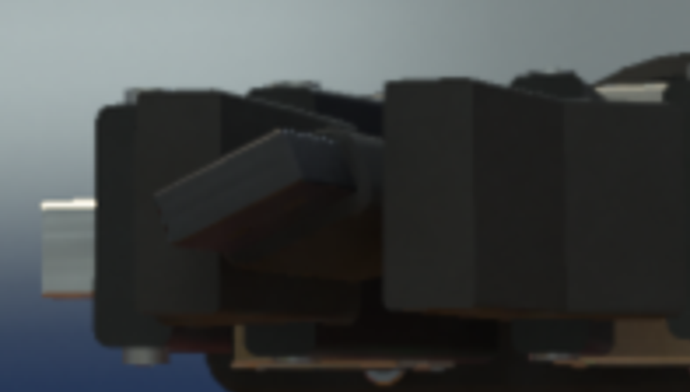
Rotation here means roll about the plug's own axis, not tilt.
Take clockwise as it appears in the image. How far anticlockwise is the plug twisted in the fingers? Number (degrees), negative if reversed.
24

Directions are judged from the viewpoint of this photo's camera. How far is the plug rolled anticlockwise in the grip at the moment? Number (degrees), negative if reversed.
24

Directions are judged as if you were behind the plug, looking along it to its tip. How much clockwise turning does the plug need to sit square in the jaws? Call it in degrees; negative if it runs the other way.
-24

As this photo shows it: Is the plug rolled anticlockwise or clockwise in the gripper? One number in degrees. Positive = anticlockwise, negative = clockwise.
24
